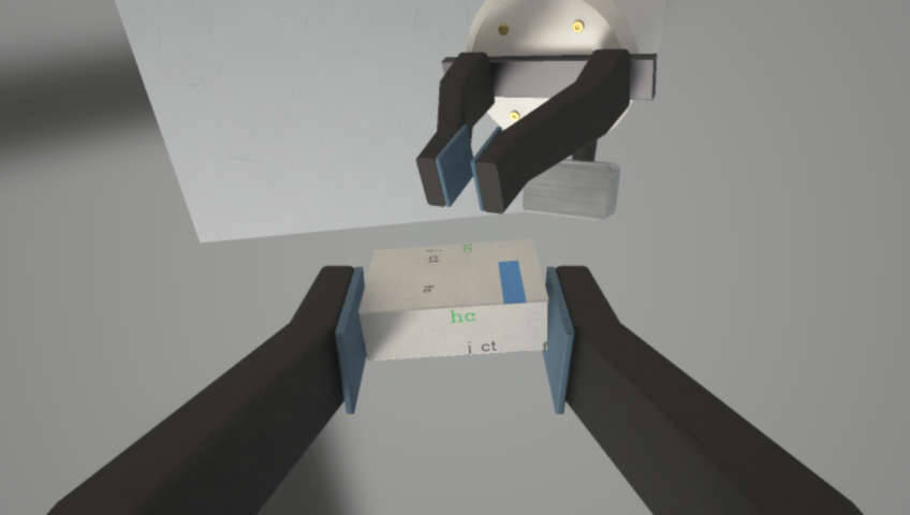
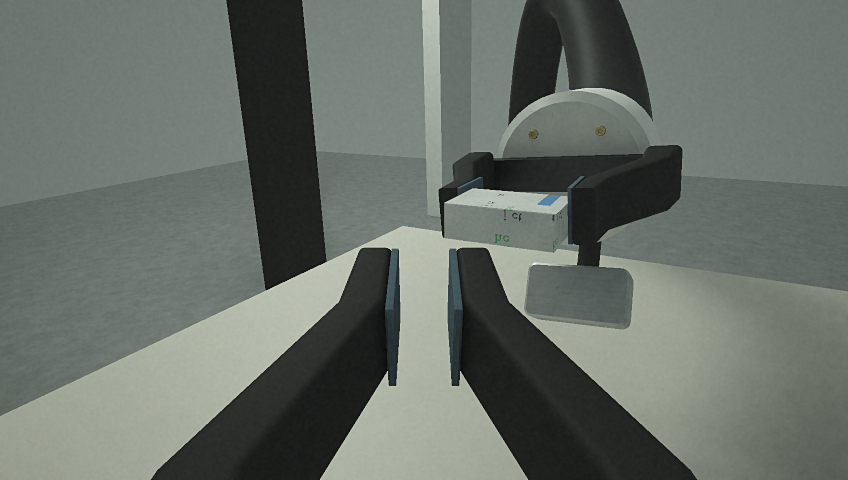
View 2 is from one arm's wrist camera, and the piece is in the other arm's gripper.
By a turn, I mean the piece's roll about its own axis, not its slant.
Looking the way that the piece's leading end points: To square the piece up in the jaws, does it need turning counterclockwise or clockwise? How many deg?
5 degrees clockwise

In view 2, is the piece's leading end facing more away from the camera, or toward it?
toward
